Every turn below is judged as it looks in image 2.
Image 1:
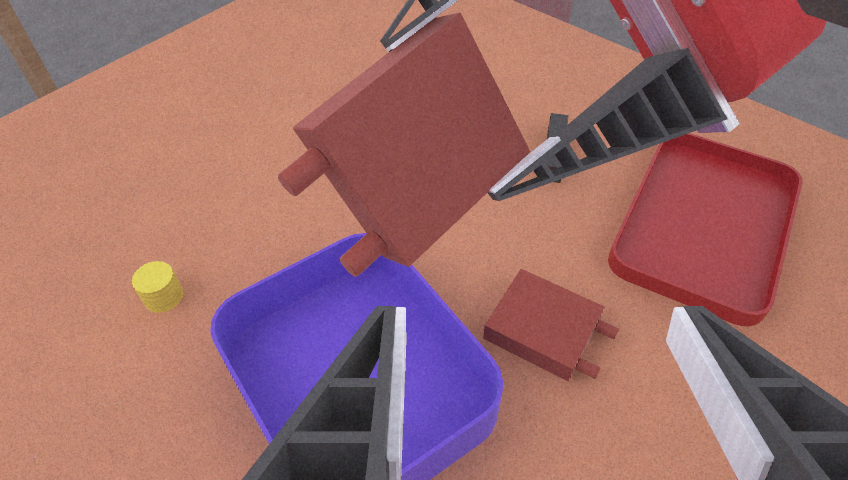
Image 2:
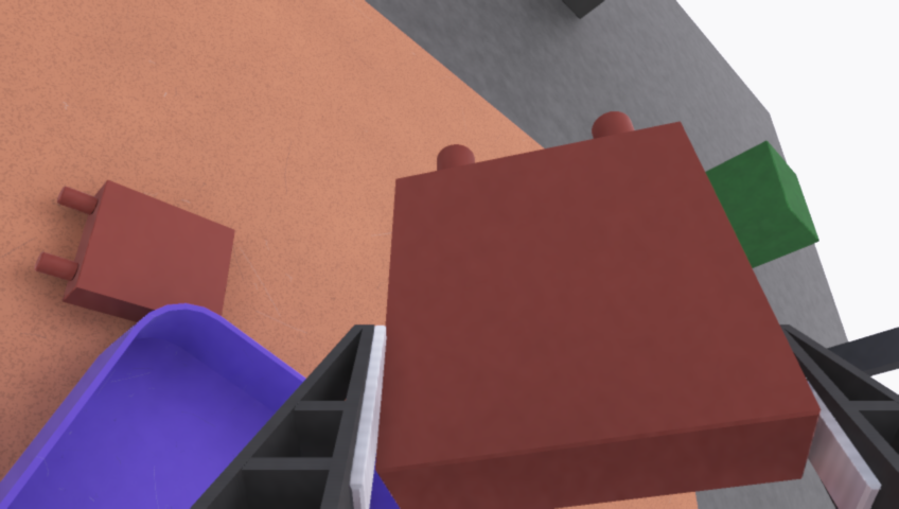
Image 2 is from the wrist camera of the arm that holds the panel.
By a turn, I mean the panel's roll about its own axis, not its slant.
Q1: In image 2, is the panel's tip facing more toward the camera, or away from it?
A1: away

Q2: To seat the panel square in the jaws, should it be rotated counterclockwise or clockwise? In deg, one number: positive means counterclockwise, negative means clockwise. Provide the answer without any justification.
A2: -13
